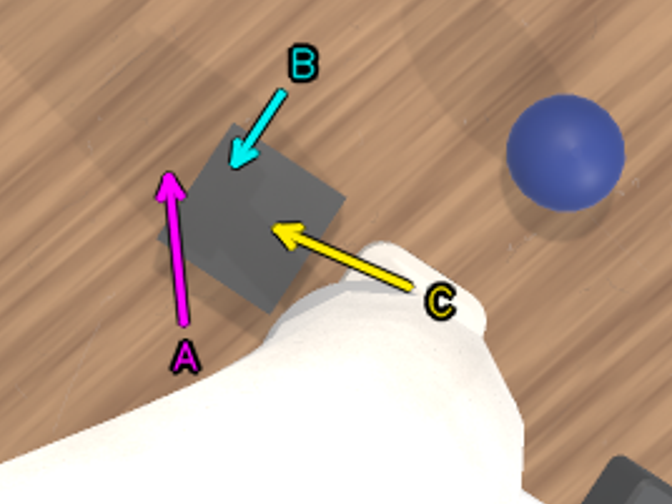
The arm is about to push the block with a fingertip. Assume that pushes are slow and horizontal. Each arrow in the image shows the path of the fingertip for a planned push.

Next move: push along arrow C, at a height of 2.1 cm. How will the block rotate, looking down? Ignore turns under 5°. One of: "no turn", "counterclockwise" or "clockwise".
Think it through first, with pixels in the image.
The push goes from (408, 286) to (277, 228).
In the image, it goes mostly left.
The center of mass is at (252, 216).
The push's line passes through the center of mass.
Pushing left, through the center of mass, slides it with almost no turn.
Answer: no turn
